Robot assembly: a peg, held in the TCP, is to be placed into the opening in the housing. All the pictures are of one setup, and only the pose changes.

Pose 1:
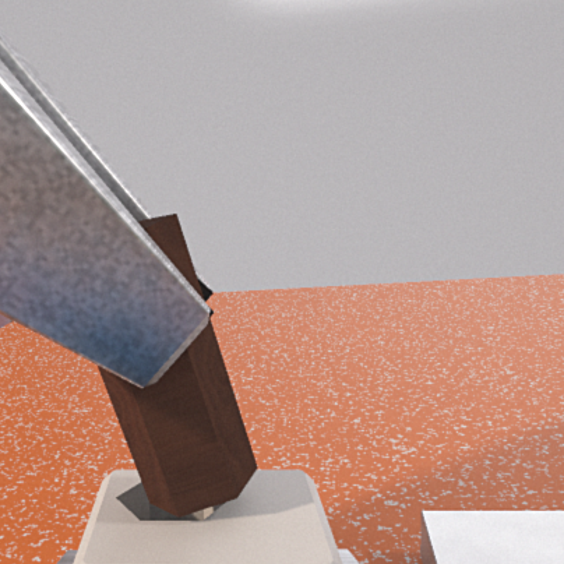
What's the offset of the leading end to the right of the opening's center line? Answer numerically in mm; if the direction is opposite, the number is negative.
5.8
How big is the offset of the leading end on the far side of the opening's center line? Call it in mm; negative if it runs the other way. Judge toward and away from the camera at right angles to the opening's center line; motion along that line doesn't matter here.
-2.2
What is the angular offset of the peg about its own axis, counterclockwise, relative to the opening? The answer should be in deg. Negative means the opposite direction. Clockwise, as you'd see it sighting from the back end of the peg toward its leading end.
5
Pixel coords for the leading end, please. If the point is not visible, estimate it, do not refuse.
(203, 485)
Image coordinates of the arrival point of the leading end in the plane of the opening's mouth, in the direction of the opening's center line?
(203, 502)

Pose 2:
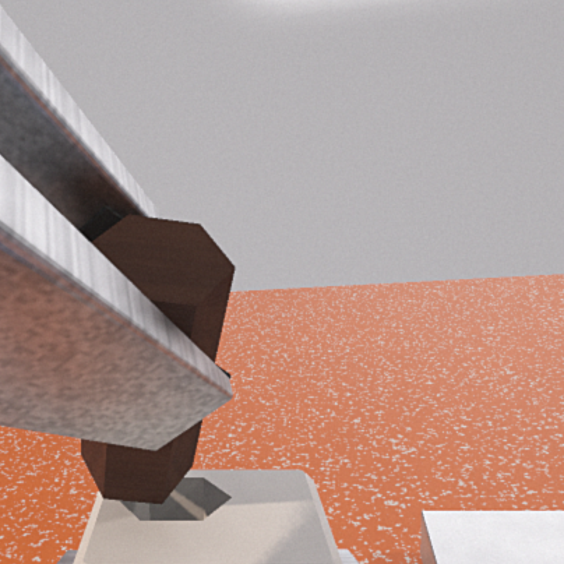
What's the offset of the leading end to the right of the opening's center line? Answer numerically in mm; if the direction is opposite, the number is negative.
-6.9
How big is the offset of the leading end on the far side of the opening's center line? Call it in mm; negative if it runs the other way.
2.3
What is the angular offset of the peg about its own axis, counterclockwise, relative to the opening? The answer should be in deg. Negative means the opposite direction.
1
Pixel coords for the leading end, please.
(137, 460)
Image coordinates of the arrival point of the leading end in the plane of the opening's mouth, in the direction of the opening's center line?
(138, 493)

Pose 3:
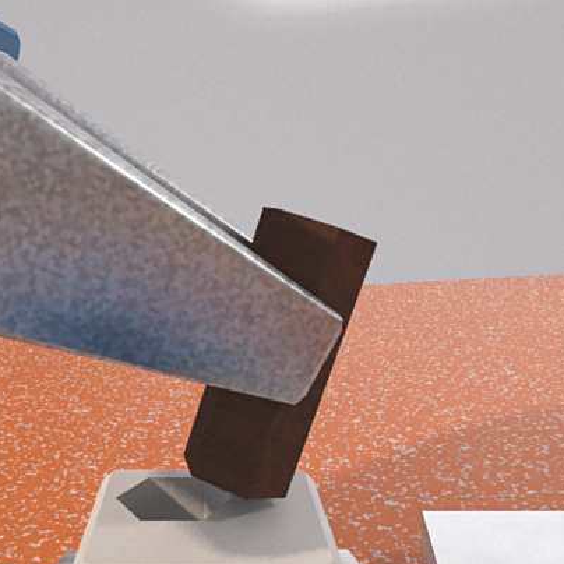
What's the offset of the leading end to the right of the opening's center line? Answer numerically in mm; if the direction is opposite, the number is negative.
11.5
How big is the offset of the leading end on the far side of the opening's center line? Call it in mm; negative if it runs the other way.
-0.5
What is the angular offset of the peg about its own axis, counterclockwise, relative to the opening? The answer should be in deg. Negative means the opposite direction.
-20
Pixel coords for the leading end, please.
(233, 475)
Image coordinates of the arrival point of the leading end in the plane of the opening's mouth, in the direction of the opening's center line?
(233, 498)

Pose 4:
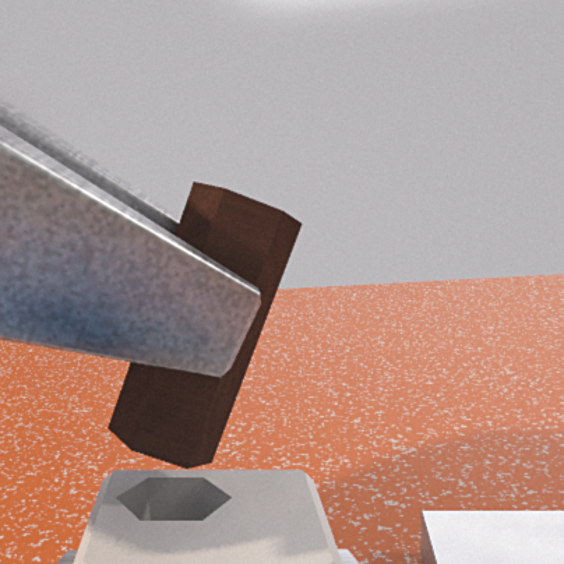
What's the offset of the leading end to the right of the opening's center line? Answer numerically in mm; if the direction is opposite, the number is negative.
-2.5
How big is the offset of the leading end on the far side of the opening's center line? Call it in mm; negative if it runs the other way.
4.6
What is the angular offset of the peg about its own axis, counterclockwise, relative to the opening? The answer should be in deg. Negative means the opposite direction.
2
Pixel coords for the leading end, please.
(160, 445)
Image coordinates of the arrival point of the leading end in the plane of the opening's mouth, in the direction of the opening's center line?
(161, 488)
